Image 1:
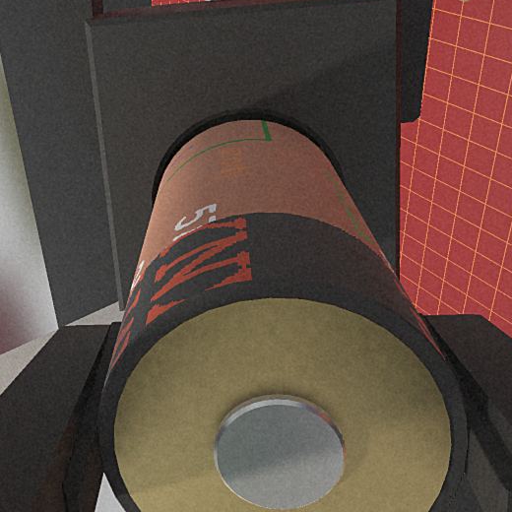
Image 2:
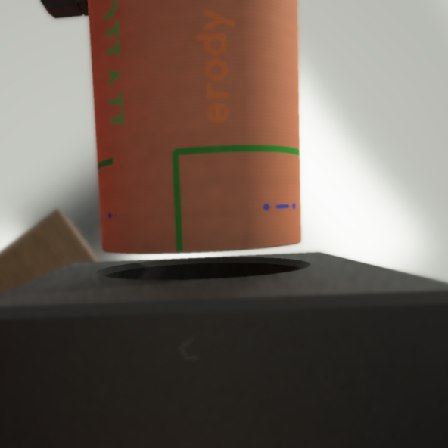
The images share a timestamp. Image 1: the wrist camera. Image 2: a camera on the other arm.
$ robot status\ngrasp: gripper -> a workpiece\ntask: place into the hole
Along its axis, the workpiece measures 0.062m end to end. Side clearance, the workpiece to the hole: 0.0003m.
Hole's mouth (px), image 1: (247, 202)
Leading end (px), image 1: (248, 209)
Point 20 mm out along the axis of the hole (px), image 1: (253, 246)
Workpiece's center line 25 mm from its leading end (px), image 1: (256, 270)
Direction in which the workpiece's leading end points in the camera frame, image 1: [0.09, -0.27, 0.96]
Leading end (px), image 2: (199, 247)
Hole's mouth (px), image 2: (200, 266)
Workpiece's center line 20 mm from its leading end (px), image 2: (194, 126)
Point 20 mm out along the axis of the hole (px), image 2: (195, 147)
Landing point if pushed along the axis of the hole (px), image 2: (200, 266)
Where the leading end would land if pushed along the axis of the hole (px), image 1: (247, 202)
